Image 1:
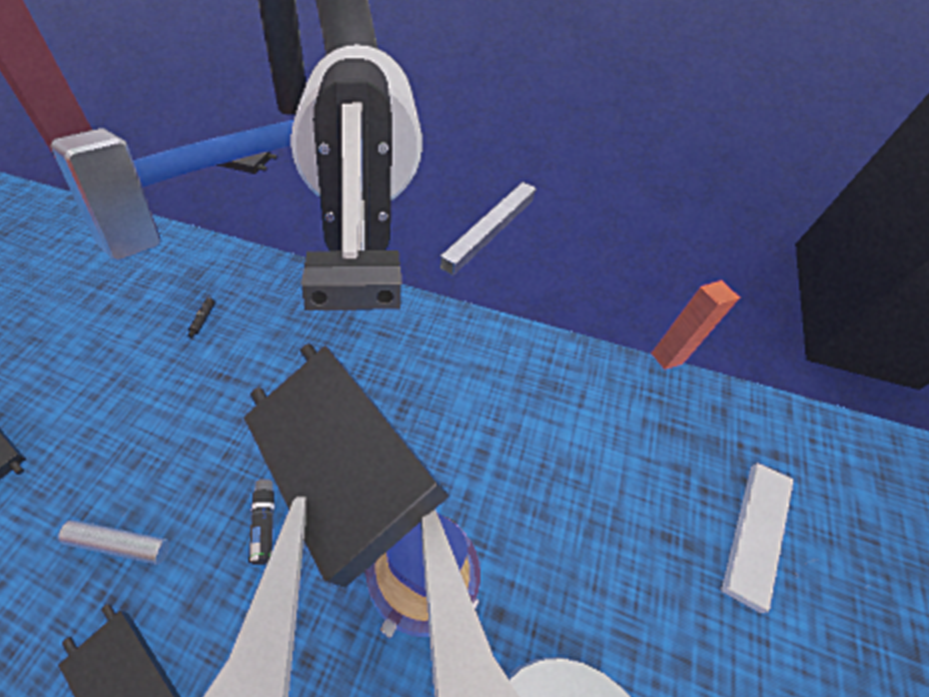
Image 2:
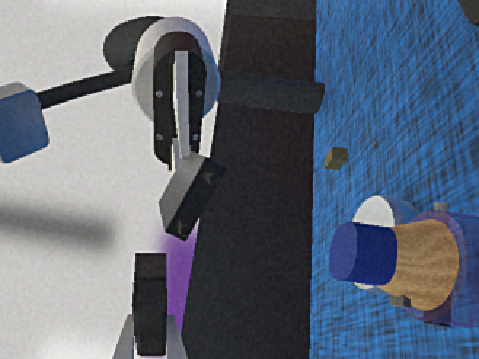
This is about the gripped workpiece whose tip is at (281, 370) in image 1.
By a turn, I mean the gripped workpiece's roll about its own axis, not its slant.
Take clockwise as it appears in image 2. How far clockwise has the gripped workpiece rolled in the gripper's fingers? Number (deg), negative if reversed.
+29
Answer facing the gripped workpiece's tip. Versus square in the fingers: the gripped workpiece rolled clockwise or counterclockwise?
clockwise
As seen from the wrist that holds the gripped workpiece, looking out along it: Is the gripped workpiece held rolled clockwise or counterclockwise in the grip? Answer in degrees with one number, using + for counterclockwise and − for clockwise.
+29
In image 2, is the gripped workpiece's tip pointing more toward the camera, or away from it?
toward
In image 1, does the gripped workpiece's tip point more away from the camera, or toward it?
away
